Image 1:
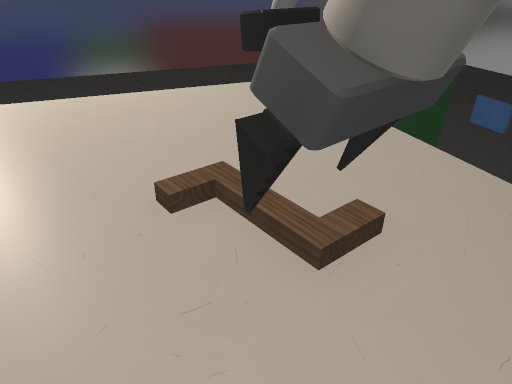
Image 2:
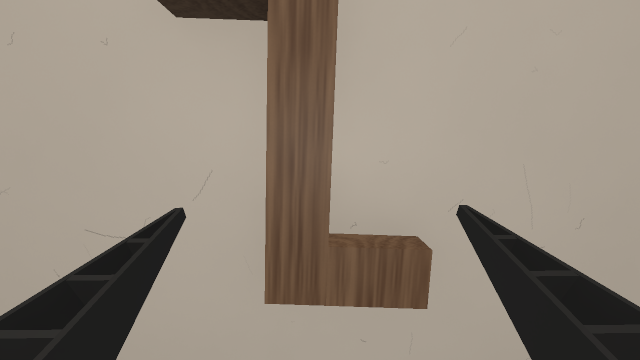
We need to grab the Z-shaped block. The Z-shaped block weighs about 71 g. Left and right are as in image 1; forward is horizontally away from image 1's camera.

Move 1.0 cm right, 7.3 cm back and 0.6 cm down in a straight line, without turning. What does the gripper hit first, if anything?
Nothing
